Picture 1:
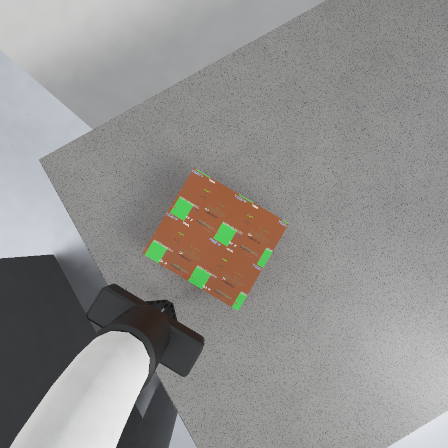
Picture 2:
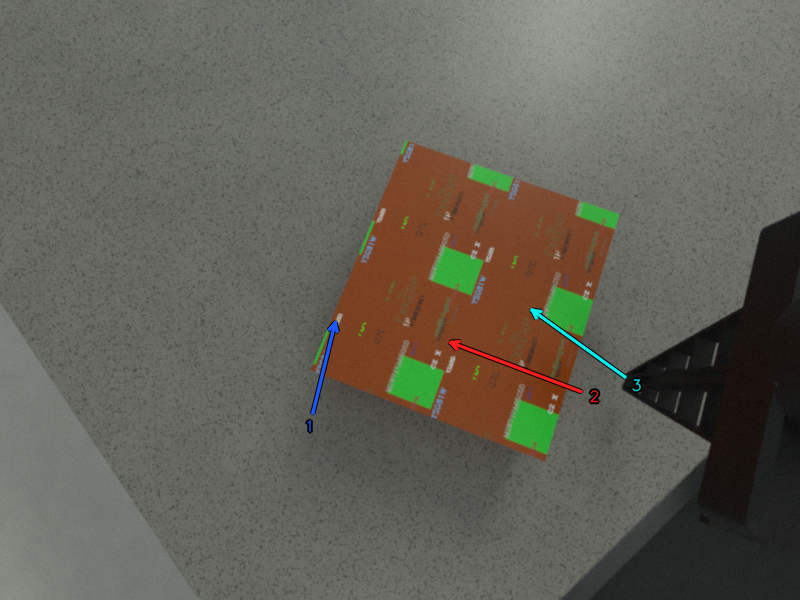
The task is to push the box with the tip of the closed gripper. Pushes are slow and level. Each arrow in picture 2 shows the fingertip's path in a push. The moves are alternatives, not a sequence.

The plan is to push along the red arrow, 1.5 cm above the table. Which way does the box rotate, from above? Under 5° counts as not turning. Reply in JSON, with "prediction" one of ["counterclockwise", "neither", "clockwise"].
{"prediction": "clockwise"}

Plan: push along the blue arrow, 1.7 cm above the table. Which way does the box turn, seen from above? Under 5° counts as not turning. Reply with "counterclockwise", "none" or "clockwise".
clockwise
